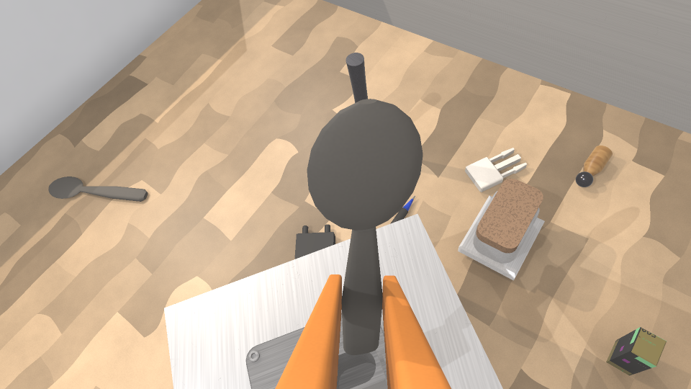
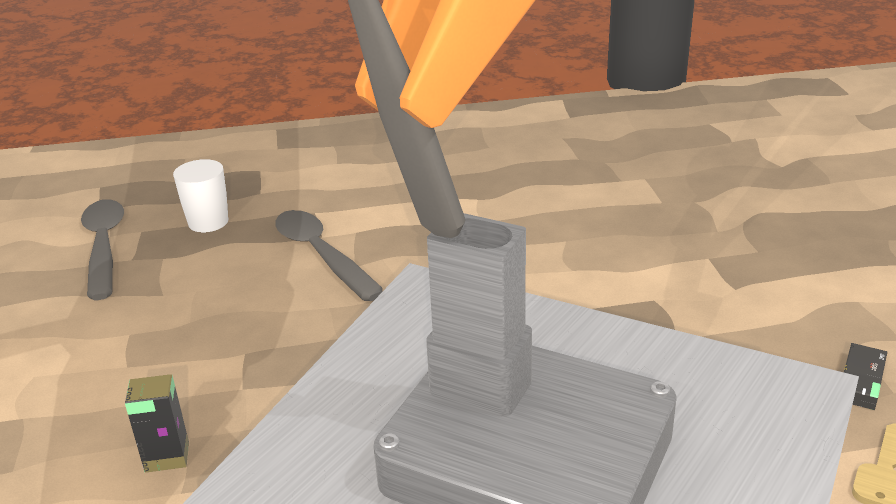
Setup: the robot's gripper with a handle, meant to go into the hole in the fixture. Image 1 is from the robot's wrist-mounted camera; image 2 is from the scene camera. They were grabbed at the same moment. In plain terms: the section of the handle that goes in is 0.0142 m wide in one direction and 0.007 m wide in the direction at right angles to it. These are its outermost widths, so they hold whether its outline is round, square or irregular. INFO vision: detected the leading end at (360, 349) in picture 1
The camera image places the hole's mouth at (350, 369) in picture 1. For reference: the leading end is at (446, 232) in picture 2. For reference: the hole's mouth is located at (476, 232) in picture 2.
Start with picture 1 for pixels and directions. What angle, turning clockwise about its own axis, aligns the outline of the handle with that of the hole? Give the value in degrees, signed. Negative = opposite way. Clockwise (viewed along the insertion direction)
-8
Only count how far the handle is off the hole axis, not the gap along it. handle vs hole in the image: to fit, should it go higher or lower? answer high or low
low
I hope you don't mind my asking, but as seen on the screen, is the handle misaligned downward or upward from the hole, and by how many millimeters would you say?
Upward, 7.2 mm
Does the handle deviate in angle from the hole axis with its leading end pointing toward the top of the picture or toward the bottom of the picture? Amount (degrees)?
down, 13°
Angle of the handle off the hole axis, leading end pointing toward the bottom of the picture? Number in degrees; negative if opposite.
+13
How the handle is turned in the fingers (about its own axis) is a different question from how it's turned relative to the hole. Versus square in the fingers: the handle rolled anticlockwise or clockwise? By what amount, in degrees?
anticlockwise, 12°
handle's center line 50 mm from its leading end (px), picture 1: (362, 282)
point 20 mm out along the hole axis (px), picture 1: (343, 360)
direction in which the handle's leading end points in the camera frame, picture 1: [0.01, 0.68, 0.74]
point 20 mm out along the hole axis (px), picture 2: (474, 169)
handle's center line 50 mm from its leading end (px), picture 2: (390, 75)
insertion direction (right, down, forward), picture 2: [0.03, 0.84, 0.54]
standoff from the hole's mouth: 1.8 mm
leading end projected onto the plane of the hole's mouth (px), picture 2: (447, 237)
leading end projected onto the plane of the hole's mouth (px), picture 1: (361, 349)
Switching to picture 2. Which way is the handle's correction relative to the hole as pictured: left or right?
Right
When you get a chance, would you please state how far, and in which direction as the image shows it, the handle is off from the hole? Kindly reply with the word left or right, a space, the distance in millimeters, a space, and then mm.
left 8.3 mm
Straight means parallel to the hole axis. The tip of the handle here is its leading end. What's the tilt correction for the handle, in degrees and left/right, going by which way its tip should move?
14° left
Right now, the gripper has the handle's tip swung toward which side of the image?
Right
